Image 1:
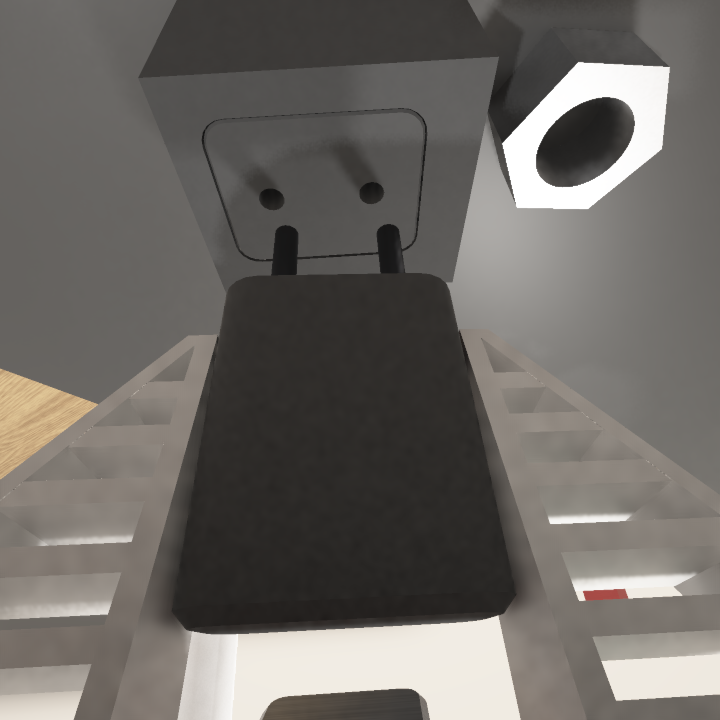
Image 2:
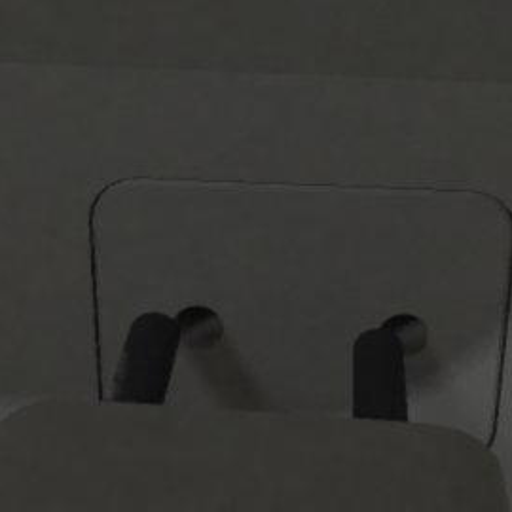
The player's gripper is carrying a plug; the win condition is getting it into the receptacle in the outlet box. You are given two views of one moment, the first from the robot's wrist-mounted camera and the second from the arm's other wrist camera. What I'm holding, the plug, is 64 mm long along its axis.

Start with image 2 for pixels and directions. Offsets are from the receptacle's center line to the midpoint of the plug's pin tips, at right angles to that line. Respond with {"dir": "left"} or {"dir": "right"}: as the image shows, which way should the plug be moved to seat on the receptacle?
{"dir": "right"}
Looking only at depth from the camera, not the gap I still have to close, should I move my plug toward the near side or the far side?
Toward the far side.
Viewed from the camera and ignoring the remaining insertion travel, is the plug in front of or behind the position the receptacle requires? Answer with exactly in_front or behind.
in_front
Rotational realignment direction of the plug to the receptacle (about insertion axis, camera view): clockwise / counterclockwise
counterclockwise
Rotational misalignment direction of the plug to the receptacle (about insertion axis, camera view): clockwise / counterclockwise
clockwise
